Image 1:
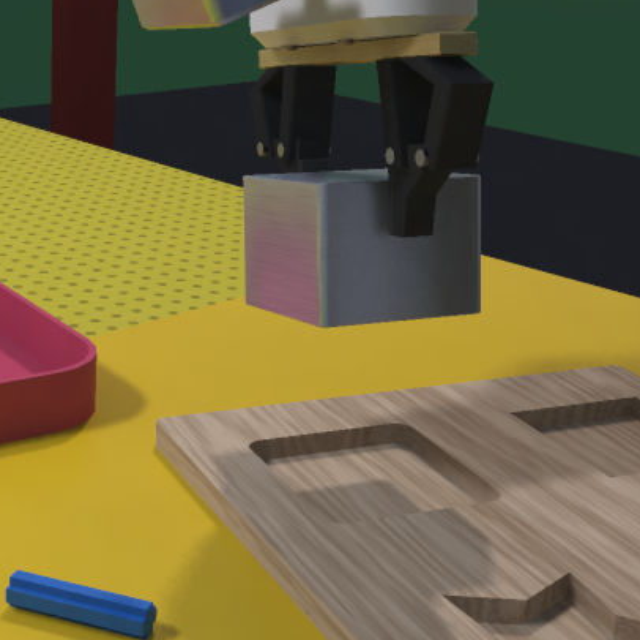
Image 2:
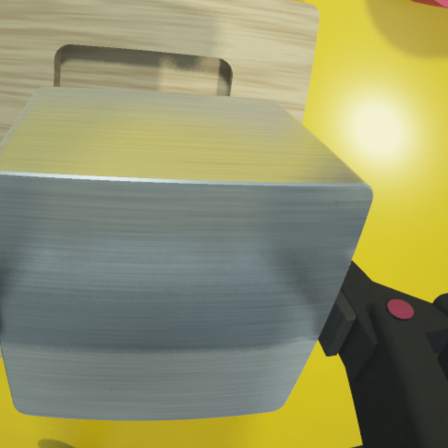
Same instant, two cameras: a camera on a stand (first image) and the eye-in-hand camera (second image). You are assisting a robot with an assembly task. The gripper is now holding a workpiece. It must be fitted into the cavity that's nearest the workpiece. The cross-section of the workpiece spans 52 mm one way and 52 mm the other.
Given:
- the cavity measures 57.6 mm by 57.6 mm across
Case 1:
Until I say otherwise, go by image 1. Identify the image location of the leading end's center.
(359, 308)

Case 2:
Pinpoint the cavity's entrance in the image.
(370, 469)

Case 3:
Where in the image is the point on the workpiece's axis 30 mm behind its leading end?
(358, 206)

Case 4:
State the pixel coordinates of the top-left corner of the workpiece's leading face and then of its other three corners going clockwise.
(242, 303), (390, 291), (484, 313), (321, 328)

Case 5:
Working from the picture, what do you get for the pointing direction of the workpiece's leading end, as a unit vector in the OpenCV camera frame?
[0.03, 0.99, 0.10]

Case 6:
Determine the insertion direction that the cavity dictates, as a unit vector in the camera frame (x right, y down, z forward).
[-0.03, 0.96, 0.27]

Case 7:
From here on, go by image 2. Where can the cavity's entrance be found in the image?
(136, 136)

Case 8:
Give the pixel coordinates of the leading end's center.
(151, 203)

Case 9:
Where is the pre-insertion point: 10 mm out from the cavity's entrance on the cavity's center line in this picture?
(131, 147)

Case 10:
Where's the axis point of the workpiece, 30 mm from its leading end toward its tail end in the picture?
(164, 294)

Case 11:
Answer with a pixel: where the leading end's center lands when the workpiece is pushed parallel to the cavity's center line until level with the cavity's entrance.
(167, 132)

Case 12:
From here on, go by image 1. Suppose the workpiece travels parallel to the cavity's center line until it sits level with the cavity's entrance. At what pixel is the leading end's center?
(347, 456)

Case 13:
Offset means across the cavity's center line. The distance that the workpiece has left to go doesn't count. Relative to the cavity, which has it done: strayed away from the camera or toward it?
away

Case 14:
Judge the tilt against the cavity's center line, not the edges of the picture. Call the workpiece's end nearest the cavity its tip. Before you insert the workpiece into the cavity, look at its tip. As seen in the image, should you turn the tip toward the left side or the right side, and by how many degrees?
The left side, 5 degrees

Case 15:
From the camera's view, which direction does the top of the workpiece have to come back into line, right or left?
Right

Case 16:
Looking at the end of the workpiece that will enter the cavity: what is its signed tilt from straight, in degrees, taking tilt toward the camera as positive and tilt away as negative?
9°

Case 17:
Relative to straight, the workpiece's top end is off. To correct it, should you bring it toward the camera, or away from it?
toward

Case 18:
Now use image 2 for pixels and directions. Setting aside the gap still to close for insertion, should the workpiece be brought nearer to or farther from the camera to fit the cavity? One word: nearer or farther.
farther
